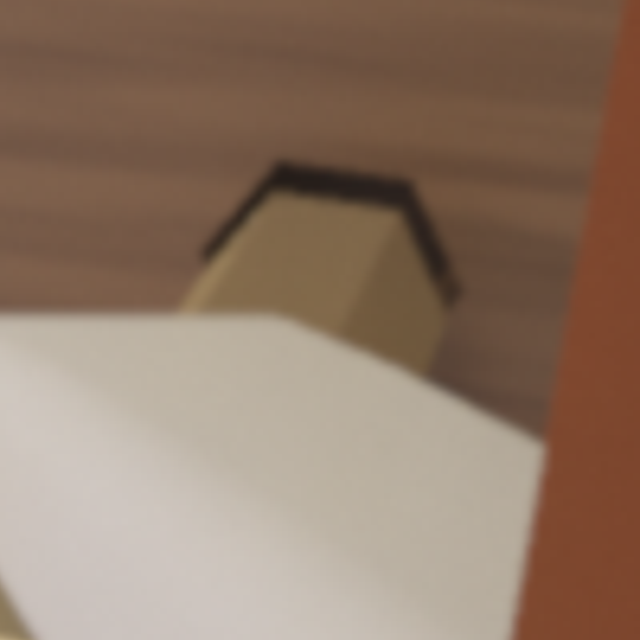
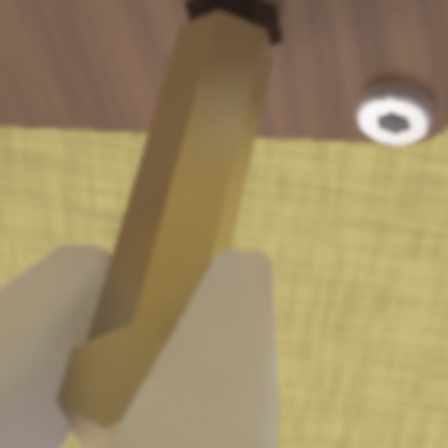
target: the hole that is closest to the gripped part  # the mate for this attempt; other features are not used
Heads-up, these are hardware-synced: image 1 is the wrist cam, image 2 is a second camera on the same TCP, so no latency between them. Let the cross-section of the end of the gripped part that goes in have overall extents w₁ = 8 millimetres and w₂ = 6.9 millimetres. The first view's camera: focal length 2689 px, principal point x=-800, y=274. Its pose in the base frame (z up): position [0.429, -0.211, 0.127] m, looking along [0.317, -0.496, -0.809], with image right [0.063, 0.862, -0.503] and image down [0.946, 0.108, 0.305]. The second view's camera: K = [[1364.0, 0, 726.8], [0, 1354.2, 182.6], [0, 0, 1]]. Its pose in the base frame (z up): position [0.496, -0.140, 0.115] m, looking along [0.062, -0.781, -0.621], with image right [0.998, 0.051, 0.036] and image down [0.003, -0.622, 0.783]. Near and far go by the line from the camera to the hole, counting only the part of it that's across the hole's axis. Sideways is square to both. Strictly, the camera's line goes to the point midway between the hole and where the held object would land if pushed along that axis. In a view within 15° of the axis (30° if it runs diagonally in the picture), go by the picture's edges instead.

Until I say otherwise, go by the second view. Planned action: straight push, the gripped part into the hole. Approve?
Yes. It's lined up and straight, so slide it straight in.
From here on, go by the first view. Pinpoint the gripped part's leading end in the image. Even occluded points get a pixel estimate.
x=323, y=293
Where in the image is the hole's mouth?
x=329, y=271
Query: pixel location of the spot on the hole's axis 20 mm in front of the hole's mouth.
x=216, y=480
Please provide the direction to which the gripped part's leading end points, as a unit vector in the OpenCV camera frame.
[0.50, -0.31, 0.81]
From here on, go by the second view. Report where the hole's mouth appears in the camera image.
x=234, y=21
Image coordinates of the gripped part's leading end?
x=228, y=40
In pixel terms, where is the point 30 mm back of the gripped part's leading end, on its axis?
x=148, y=344
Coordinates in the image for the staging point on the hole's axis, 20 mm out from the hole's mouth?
x=184, y=206
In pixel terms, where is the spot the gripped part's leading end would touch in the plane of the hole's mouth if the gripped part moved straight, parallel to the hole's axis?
x=233, y=19
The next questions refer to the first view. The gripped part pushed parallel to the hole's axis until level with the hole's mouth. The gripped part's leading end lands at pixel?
x=335, y=272
